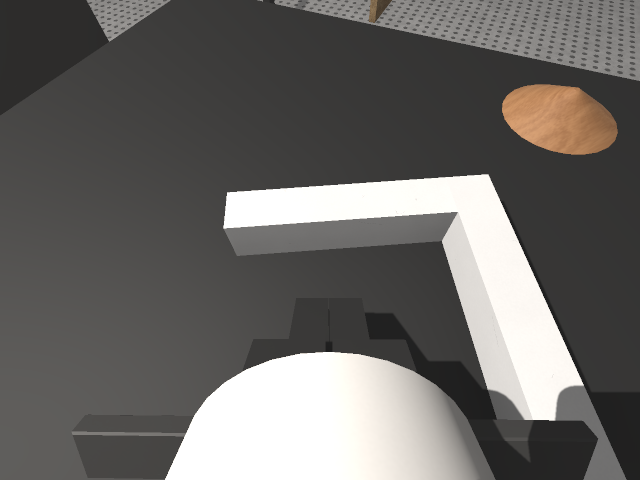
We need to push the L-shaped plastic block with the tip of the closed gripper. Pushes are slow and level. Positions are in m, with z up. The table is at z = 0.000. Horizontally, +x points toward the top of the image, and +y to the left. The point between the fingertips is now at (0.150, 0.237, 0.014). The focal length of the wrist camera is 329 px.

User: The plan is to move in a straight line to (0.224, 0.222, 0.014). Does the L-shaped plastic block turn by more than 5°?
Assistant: Yes.
